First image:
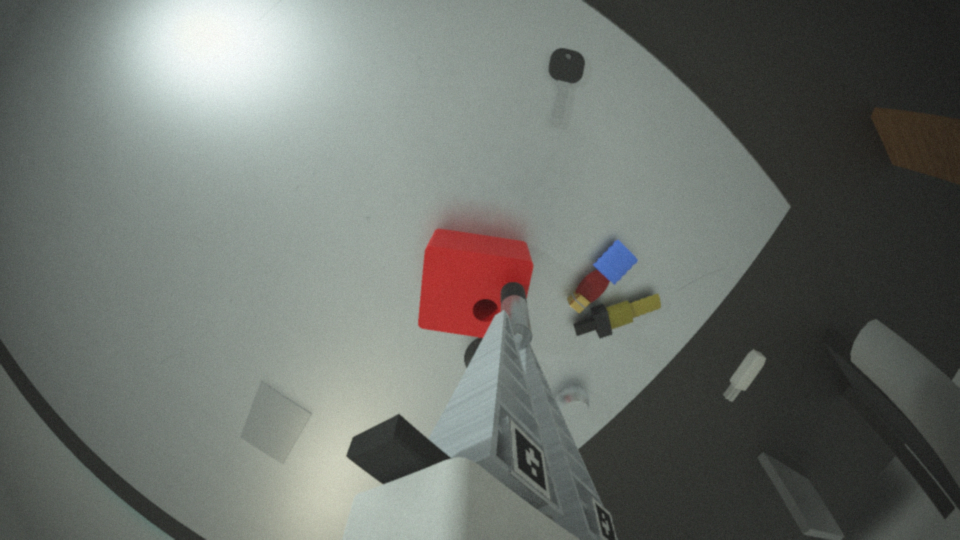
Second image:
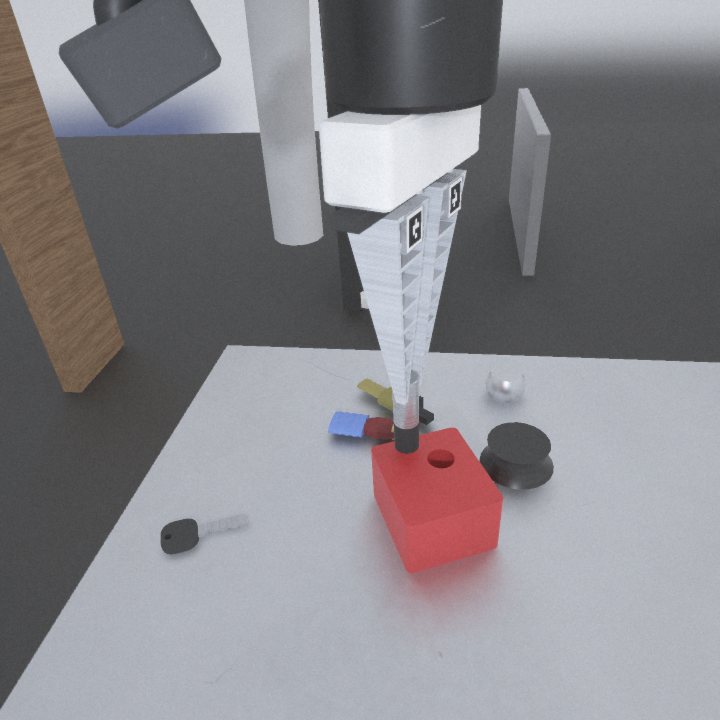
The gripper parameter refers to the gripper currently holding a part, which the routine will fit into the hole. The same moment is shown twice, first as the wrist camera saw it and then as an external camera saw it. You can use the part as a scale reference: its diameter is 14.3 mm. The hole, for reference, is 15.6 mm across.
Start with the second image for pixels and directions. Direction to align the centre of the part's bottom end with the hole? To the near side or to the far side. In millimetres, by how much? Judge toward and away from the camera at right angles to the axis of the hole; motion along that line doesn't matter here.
Near side, 7 mm

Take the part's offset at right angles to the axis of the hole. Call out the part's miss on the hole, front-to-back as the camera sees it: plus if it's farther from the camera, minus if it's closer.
+7 mm
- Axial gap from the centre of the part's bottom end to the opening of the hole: 3 mm
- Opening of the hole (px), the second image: (440, 458)
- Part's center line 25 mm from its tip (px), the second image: (406, 412)
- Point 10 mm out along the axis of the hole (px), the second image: (441, 445)
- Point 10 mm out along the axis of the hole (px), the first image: (485, 318)
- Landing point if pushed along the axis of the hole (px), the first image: (512, 290)
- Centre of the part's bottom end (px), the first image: (512, 292)
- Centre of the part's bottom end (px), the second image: (406, 445)
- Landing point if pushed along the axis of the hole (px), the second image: (406, 449)

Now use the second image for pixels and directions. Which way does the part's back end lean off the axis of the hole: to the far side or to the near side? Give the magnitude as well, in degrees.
Near side, 1 degree

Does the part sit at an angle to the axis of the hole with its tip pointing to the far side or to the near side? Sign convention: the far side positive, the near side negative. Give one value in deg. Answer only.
+1
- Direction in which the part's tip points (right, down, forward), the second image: [0.06, 0.82, 0.57]
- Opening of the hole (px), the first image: (485, 310)
